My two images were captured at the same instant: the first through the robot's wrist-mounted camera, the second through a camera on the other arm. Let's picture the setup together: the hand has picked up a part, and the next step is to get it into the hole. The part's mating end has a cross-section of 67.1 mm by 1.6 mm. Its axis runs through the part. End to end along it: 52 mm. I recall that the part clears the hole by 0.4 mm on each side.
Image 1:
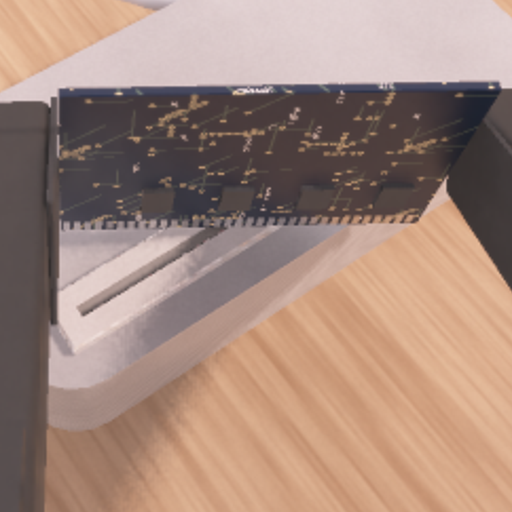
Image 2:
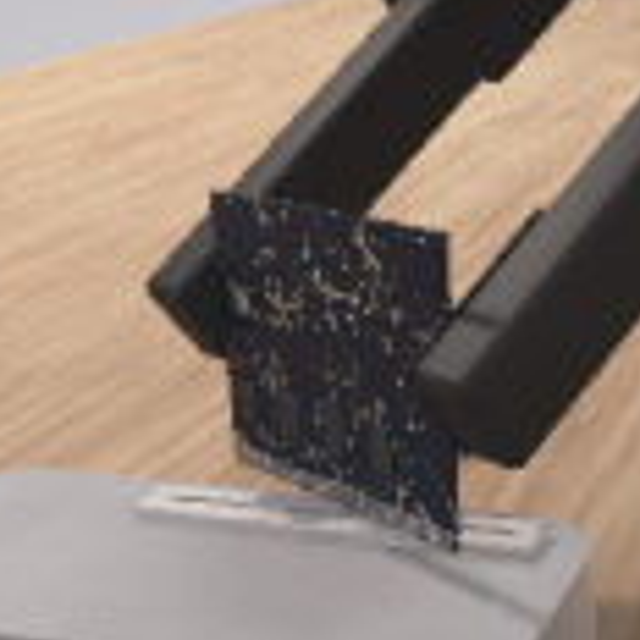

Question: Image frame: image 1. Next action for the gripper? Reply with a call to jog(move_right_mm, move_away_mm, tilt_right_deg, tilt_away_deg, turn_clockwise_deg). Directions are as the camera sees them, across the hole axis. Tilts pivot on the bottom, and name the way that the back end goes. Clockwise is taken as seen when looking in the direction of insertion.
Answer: jog(-1.4, 1.2, -3, 3, -30)
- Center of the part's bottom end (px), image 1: x=239, y=222
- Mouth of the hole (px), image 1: x=232, y=218
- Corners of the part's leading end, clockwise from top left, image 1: x=66, y=222, x=408, y=215, x=410, y=223, x=67, y=230
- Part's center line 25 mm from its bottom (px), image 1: x=257, y=165
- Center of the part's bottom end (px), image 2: x=338, y=502
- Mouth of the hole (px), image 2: x=335, y=514
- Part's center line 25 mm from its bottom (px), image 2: x=328, y=366
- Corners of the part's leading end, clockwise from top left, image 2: x=239, y=463, x=246, y=461, x=455, y=549, x=448, y=552
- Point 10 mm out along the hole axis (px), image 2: x=330, y=462
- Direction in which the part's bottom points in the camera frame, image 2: [0.02, 0.92, 0.40]
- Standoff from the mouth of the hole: 1.4 mm
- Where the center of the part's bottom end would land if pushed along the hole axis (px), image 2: x=339, y=509
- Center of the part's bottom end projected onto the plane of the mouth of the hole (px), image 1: x=238, y=226
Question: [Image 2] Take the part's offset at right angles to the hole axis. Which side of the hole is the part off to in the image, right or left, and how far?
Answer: Right, 0.7 mm
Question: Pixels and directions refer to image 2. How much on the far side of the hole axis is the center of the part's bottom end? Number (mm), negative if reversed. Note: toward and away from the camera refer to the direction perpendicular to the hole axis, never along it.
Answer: +1.7
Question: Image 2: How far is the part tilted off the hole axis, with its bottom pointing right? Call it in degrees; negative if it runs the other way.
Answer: -2
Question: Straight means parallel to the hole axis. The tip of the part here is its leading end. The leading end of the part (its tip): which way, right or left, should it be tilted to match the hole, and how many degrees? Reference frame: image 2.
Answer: Right, 2°
